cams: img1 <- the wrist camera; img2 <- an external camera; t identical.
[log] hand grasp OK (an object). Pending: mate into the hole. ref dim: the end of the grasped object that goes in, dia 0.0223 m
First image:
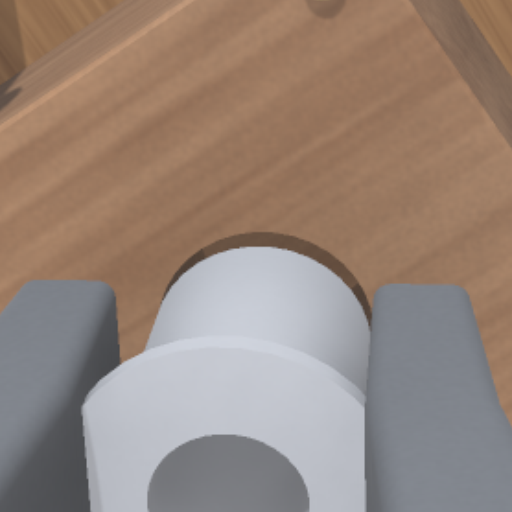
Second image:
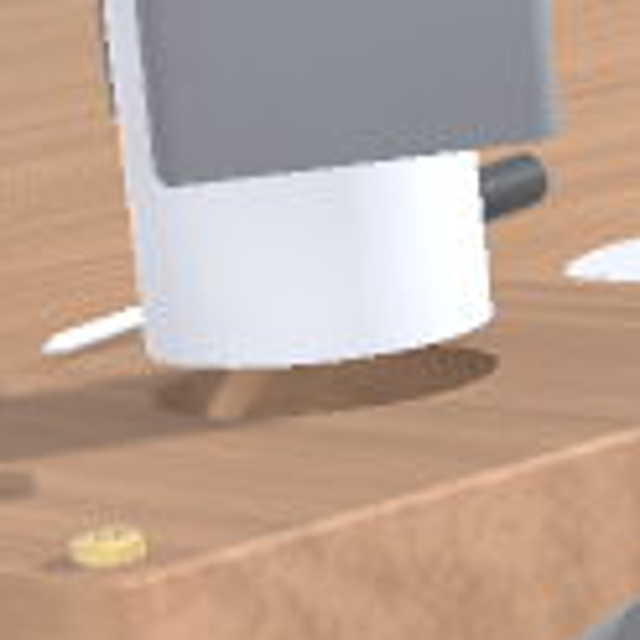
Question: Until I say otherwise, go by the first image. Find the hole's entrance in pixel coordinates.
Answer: [266, 331]
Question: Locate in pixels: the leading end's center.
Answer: [262, 345]
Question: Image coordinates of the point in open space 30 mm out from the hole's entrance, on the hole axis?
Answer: [230, 493]
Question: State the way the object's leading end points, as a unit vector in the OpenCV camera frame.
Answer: [0.03, -0.37, 0.93]
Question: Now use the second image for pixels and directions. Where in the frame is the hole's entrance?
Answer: [324, 379]
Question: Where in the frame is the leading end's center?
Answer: [318, 331]
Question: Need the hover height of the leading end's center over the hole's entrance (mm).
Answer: 3.2 mm
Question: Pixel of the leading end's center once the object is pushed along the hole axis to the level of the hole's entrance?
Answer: [323, 379]
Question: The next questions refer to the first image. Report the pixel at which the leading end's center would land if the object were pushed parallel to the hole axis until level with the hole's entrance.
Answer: [265, 331]
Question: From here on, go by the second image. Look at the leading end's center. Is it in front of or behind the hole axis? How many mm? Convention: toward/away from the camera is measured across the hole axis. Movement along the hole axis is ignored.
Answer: 0.0 mm
